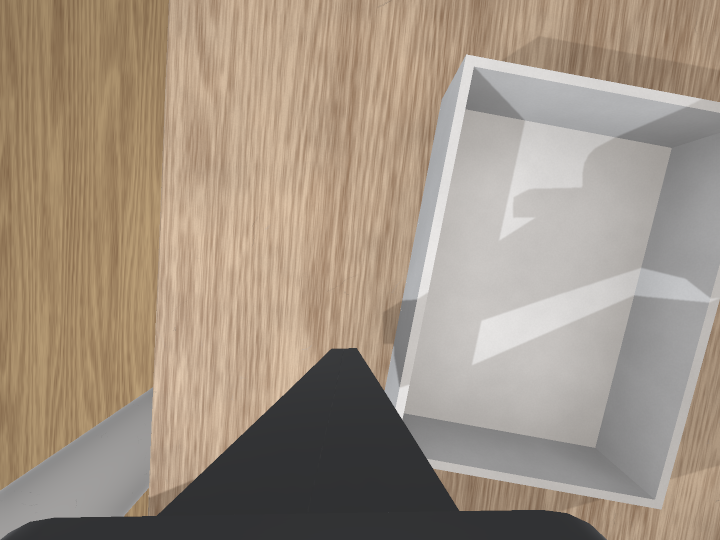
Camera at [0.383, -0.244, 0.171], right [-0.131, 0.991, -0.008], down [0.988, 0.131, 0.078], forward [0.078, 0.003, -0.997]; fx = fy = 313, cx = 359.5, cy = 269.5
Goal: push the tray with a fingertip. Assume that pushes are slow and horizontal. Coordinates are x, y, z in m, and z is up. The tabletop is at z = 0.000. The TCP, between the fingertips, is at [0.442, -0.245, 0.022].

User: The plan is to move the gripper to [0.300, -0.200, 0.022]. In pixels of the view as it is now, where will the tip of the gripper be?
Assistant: [482, 77]

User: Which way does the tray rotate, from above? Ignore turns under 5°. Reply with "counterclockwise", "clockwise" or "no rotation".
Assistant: clockwise

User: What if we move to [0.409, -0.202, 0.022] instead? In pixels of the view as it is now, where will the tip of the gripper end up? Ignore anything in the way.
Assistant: [441, 311]

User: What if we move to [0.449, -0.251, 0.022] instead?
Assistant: [330, 377]
